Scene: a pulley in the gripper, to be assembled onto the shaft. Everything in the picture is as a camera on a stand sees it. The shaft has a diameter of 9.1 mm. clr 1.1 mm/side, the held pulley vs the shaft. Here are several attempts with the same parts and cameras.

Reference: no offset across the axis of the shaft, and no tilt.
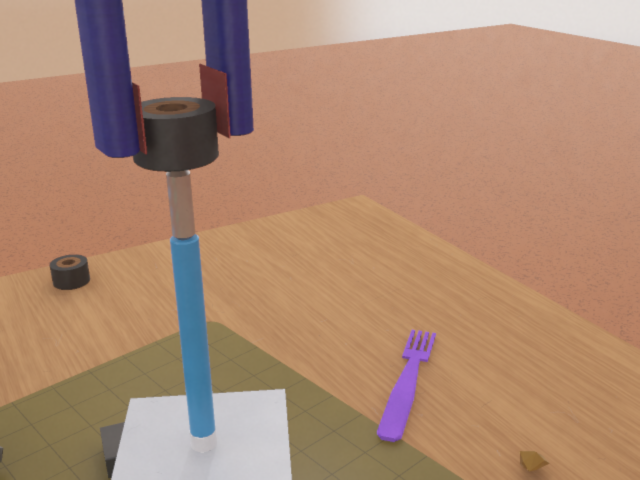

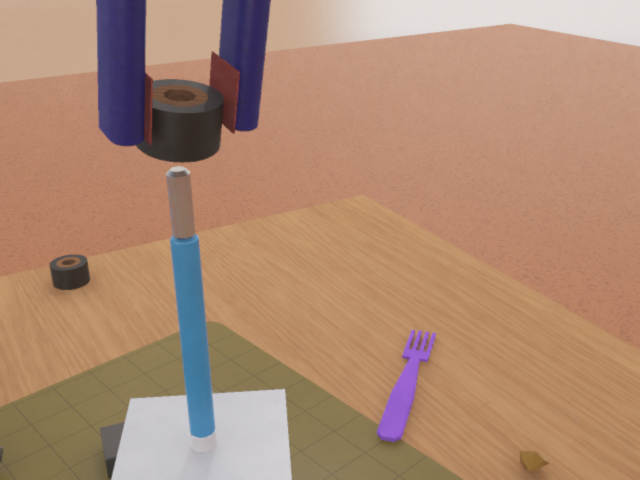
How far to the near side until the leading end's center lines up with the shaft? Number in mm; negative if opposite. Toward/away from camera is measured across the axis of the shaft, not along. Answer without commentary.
1.9

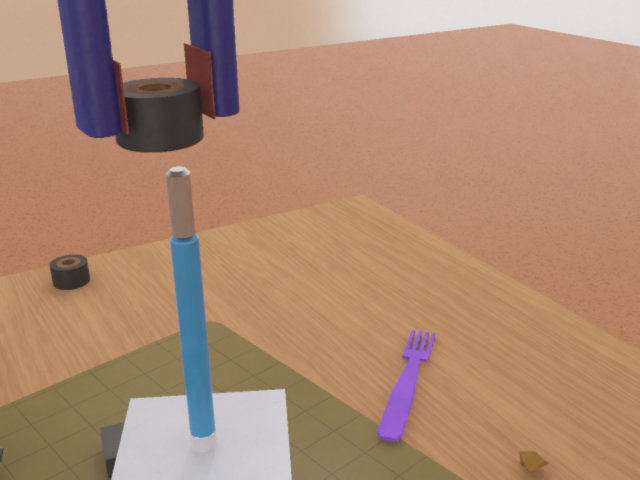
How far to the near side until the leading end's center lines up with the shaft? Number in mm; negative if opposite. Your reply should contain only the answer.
-1.9

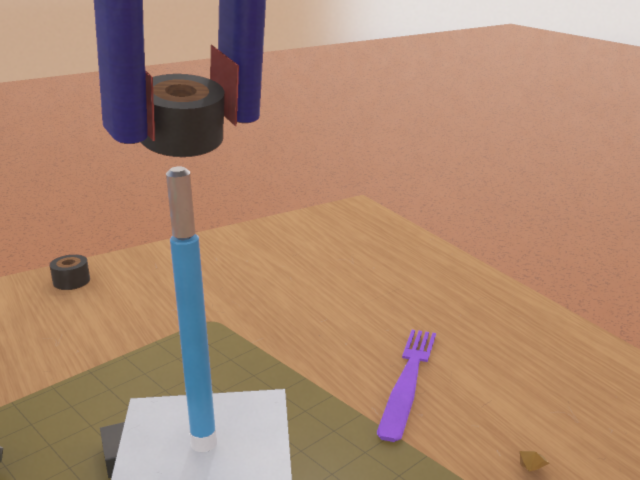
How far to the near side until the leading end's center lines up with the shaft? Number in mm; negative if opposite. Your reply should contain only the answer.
6.4

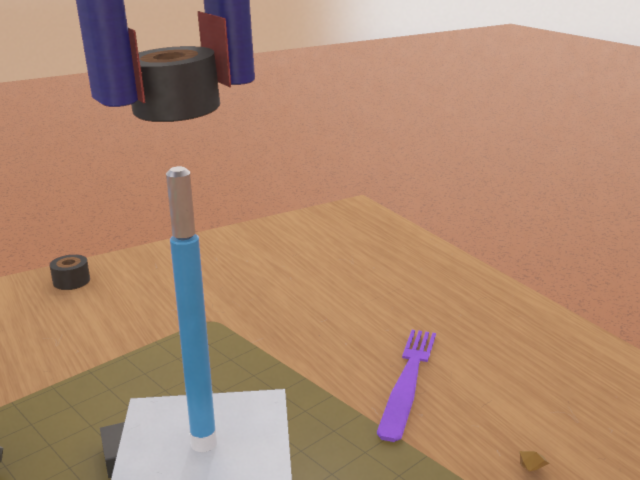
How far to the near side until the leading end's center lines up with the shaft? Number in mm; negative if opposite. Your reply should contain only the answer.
-0.8
